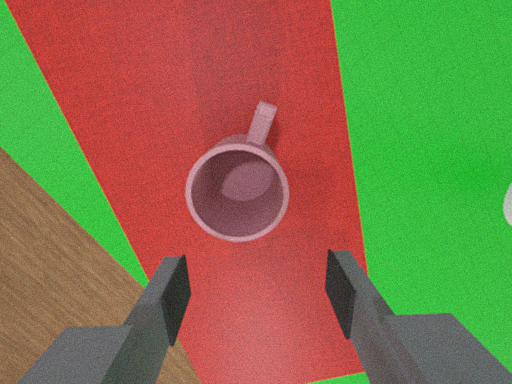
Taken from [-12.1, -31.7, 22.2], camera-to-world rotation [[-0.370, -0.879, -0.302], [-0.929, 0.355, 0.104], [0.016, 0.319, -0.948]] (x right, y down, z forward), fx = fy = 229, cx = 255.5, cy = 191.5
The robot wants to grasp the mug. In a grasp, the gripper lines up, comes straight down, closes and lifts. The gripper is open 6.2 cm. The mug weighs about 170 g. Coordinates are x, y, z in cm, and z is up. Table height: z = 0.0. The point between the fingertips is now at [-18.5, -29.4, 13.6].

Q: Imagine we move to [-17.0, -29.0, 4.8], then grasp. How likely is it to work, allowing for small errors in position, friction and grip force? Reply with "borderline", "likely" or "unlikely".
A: unlikely
